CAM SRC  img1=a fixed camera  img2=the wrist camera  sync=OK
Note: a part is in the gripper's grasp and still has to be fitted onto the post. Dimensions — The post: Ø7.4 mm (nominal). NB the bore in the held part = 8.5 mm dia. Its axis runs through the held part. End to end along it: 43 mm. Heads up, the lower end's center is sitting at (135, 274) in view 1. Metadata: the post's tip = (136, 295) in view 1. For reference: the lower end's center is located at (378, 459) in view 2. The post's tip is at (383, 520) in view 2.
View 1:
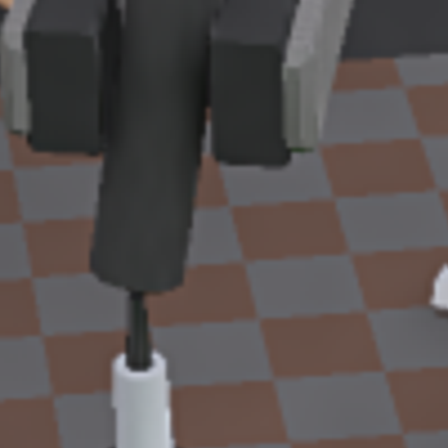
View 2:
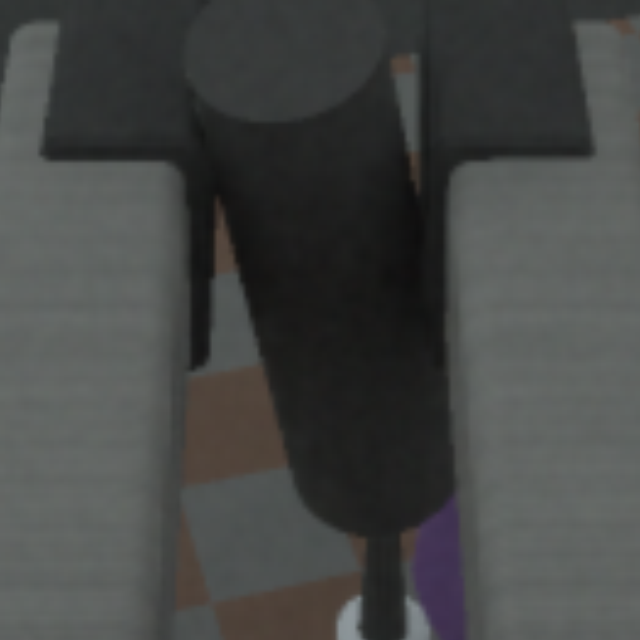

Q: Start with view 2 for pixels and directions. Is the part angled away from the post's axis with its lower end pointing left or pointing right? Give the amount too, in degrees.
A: Right, 8°
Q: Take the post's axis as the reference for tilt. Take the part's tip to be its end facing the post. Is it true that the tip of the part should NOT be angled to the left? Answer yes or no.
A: no
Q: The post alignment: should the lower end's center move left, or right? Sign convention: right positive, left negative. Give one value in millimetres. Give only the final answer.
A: +0.4
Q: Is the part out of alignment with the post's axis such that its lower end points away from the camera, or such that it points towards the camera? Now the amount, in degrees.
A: Away, 12°
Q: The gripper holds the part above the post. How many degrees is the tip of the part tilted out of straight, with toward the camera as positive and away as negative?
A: -12°
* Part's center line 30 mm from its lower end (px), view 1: (167, 54)
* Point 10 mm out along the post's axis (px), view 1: (133, 228)
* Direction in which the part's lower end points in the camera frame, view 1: [-0.10, 0.97, 0.22]
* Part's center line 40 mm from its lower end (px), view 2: (290, 71)
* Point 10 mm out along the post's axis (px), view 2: (384, 410)
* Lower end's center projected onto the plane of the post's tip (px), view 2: (378, 504)
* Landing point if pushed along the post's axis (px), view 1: (137, 302)
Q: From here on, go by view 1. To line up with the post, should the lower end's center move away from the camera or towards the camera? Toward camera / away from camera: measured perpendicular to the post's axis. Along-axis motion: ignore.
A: Away
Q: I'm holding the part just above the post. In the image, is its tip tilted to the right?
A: No
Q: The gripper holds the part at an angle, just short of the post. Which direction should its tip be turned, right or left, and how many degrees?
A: Right, 10 degrees
